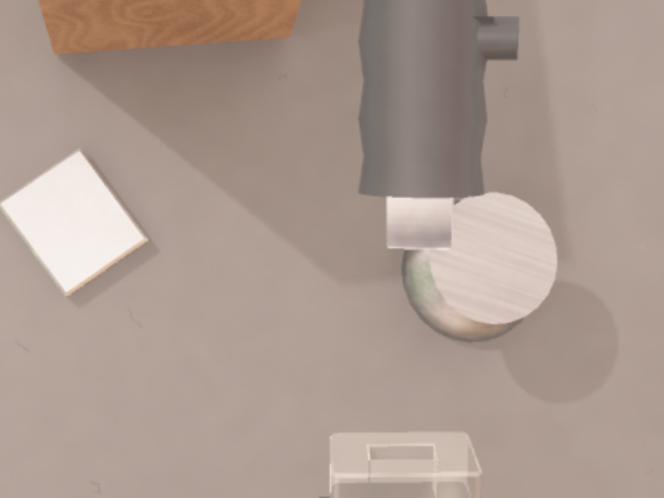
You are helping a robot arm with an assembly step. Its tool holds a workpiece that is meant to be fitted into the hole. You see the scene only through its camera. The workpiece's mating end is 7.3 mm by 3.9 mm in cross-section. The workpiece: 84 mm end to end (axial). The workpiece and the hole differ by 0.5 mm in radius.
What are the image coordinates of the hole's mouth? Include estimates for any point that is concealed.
(402, 451)

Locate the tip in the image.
(419, 245)

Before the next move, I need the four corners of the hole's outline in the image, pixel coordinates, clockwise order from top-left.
(368, 444), (433, 444), (437, 458), (370, 459)

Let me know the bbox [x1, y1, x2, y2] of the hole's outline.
[368, 444, 437, 459]

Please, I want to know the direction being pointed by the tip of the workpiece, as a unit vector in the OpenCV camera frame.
[0.00, 0.95, 0.32]

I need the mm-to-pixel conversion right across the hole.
8.0

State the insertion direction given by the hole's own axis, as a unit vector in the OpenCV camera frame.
[0.00, 0.95, 0.32]

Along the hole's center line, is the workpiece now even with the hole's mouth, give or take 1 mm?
No

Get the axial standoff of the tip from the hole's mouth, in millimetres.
26.4 mm

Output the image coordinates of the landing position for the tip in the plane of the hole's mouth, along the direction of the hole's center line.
(415, 460)

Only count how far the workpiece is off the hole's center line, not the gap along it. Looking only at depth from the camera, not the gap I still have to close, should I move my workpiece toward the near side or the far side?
Toward the far side.

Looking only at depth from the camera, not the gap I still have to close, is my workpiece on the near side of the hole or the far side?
It's on the near side.

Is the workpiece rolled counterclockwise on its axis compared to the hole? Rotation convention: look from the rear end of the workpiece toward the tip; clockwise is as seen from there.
No
